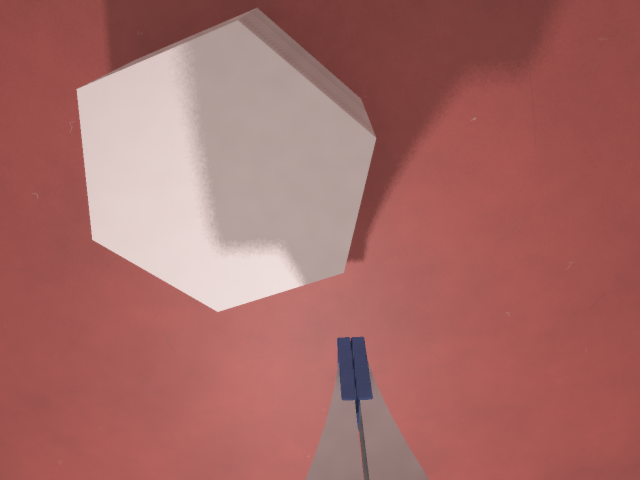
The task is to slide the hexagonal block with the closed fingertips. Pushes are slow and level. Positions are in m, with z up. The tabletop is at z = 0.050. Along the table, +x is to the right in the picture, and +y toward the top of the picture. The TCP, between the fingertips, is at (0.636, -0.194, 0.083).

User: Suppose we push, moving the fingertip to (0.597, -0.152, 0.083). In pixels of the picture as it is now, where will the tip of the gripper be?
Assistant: (237, 261)

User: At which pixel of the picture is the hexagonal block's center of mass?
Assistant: (236, 163)

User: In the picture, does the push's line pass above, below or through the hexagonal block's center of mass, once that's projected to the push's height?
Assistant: Below it

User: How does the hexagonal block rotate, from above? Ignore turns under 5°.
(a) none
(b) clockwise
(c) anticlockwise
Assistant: b

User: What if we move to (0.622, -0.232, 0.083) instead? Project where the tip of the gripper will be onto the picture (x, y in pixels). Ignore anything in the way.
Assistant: (313, 419)
